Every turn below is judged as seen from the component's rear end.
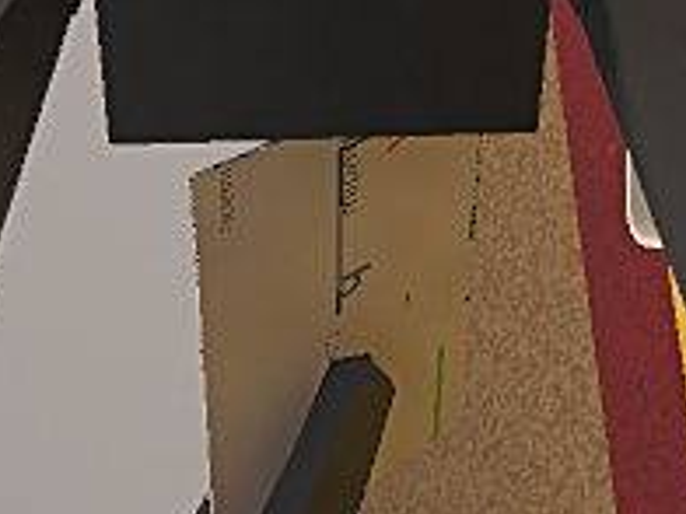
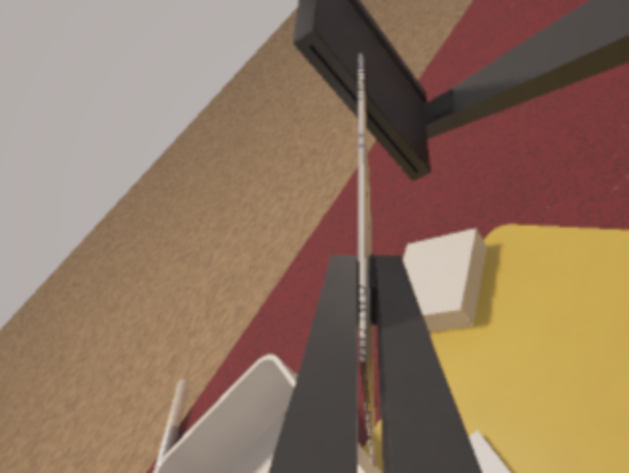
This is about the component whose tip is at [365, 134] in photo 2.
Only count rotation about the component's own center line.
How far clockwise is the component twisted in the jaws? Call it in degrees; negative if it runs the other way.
-3
